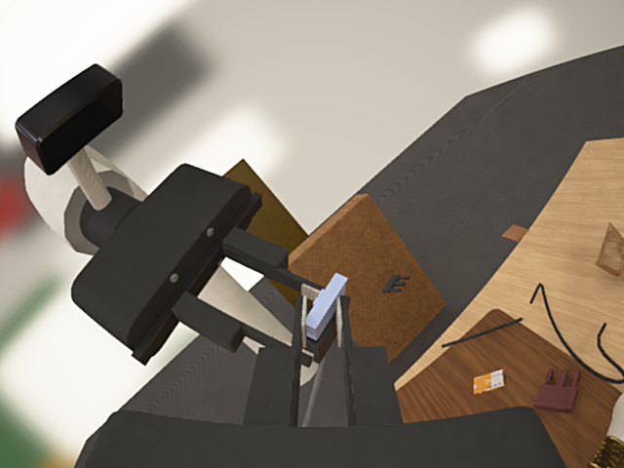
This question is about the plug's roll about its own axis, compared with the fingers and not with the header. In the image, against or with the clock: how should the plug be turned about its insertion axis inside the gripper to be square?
against the clock
